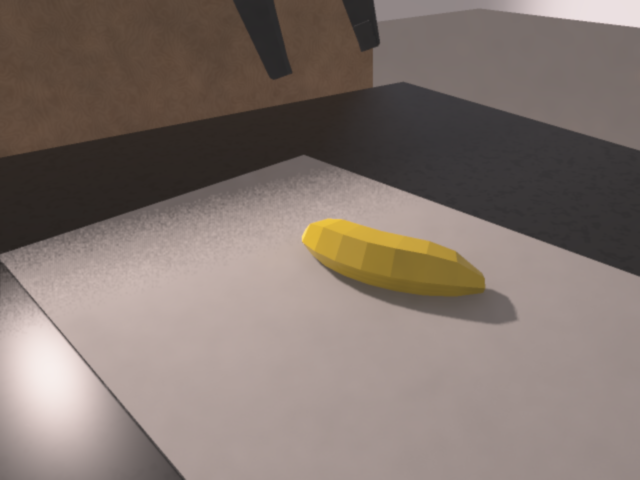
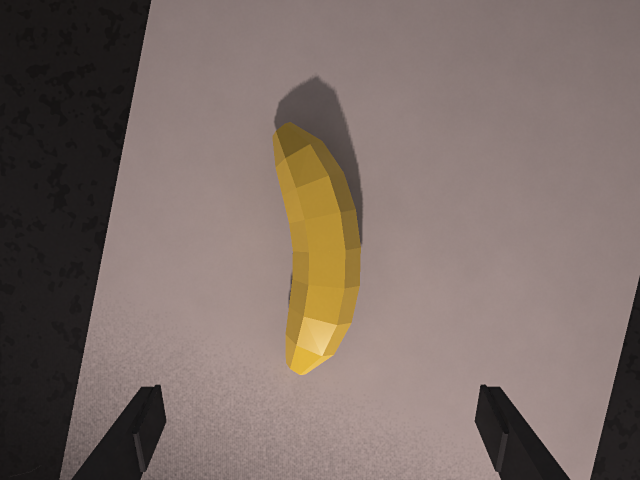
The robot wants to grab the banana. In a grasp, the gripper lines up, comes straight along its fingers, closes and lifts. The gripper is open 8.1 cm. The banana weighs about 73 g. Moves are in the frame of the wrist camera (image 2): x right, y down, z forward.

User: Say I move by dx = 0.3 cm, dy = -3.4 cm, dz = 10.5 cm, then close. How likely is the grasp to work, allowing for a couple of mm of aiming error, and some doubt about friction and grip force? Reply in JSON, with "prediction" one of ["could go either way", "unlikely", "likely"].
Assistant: {"prediction": "could go either way"}

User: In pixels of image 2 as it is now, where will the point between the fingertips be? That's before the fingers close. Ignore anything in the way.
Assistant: [326, 257]
